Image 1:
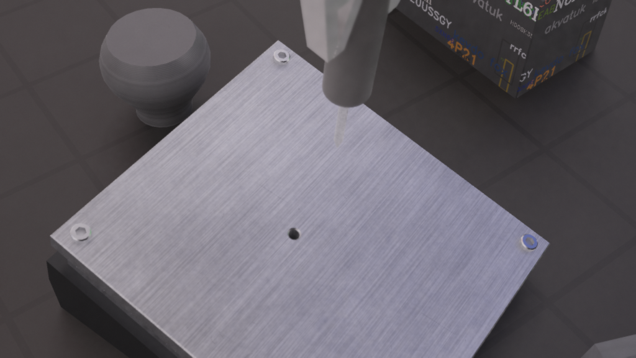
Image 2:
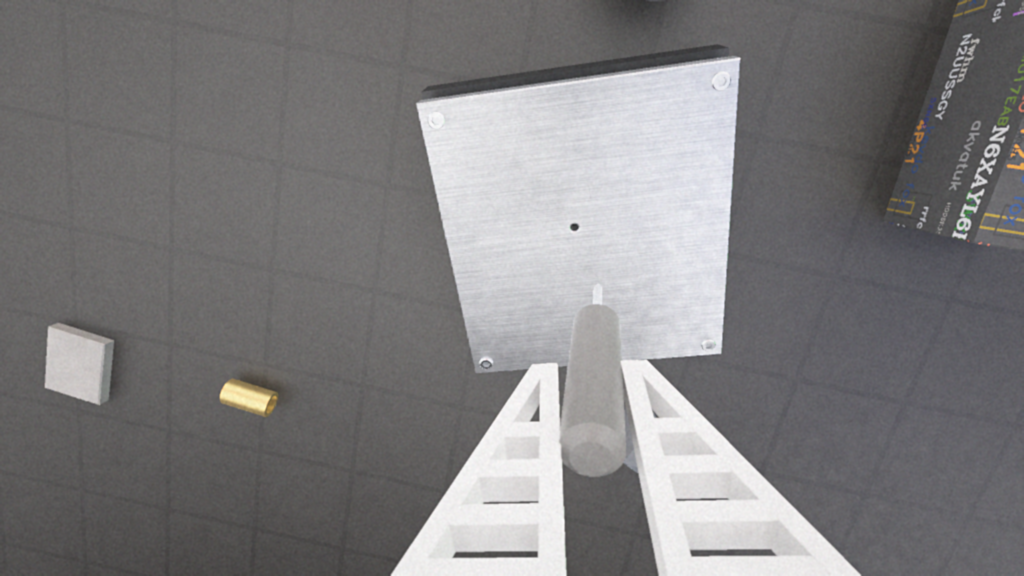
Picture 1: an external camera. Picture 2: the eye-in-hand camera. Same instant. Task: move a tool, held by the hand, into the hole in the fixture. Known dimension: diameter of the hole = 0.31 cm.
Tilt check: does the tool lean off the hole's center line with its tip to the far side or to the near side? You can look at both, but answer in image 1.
far side

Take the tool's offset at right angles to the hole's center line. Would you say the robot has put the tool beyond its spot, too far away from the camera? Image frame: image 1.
Yes

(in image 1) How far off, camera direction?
4 mm too far from the camera.

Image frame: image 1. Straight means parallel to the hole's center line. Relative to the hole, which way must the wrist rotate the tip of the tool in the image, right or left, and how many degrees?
Left, 8 degrees

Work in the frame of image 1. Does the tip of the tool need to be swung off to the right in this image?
No.
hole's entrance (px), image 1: (294, 233)
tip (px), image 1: (337, 147)
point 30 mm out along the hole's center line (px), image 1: (317, 179)
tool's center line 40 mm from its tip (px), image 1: (354, 39)
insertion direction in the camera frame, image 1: [-0.21, 0.51, 0.83]
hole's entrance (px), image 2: (574, 228)
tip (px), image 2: (598, 283)
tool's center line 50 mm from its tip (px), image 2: (594, 388)
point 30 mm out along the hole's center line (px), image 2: (579, 268)
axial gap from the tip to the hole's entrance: 40 mm
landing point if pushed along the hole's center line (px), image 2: (587, 226)
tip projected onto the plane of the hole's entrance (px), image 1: (304, 224)
